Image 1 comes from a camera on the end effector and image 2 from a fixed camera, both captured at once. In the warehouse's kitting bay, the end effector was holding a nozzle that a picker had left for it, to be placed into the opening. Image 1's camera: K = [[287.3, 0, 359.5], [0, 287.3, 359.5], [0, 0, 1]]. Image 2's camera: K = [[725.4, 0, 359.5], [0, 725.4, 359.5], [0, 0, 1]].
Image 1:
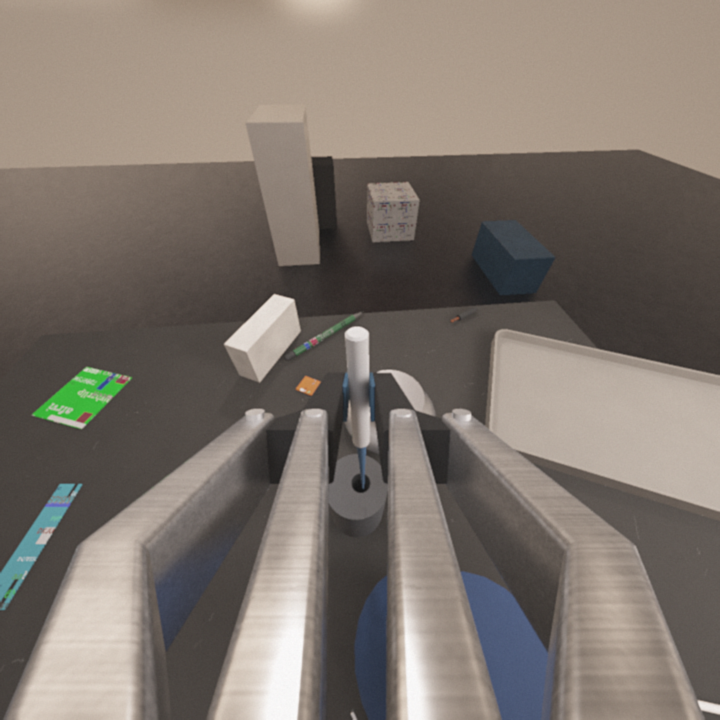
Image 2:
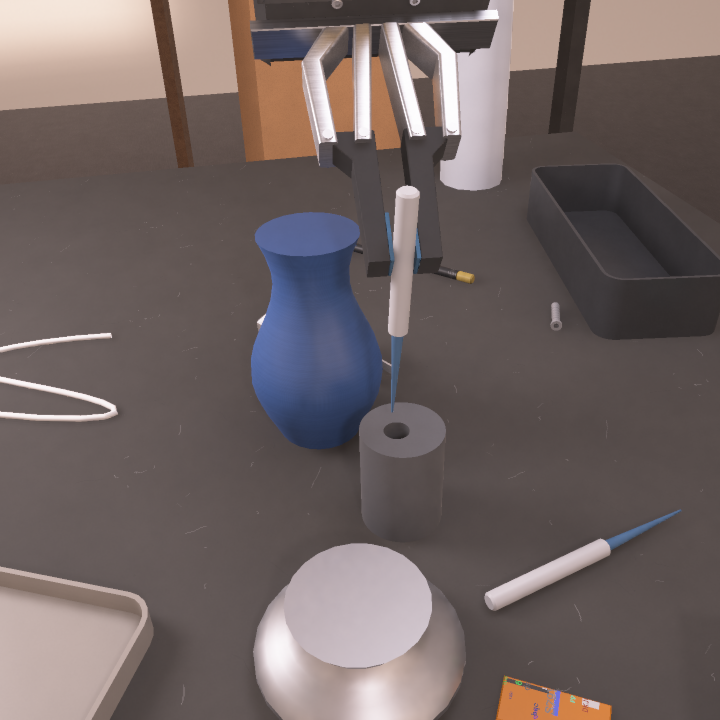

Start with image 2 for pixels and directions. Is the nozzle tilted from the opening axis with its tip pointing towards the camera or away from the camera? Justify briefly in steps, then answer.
Tip at (392, 411)
50 mm back along its center line: (397, 334)
If it were straight, that would be at (392, 325)
The difference has a component of 8.5 px towards the camera
At about 1.17 px/mm, that's 8.5 / 1.17 = 7.3 mm
Its rear end leans asin(7.3 / 50) = 8° that way, so its tip points away from the camera
Final answer: away
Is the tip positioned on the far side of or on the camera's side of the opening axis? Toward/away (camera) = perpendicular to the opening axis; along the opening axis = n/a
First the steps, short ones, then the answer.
Image 2: tip at (392, 411), opening at (396, 430)
Image 1: tip at (363, 487), opening at (360, 482)
Let g be the gap along the axis, d the offset away from image 2's camera, and s the offset to the right in image 2
s ≈ -2.3 mm
In image 2 it looks 9.2 mm out along the axis: 0.77 g + 0.64 d = 9.2
In image 1 it looks -2.9 mm out along the axis: 0.31 g - 0.94 d + 0.13 s = -2.9
Solving: g = 7.6 mm, d = 5.3 mm
Final answer: far side
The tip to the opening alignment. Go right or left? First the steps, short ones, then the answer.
Tip at (392, 411), opening at (396, 430)
Gap along the axis ≈ 7.5 mm
Pushed straight in, it lands at (392, 423)
Its miss has a component of 4.6 px left
Scale that way ≈ 2.02 px/mm
Offset = 4.6 / 2.02 = 2.3 mm
Final answer: right
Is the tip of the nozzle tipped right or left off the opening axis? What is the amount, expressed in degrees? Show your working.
Tip at (392, 411)
50 mm back along its center line: (397, 334)
If it were straight, that would be at (392, 325)
The difference has a component of 5.5 px right
At about 2.22 px/mm, that's 5.5 / 2.22 = 2.5 mm
Its rear end leans asin(2.5 / 50) = 3° that way, so its tip points left
Final answer: left, 3 degrees
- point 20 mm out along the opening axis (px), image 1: (360, 472)
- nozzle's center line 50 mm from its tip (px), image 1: (361, 443)
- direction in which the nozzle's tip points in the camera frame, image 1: [0.03, 0.77, 0.64]
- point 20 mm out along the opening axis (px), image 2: (396, 398)
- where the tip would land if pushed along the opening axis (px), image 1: (363, 491)
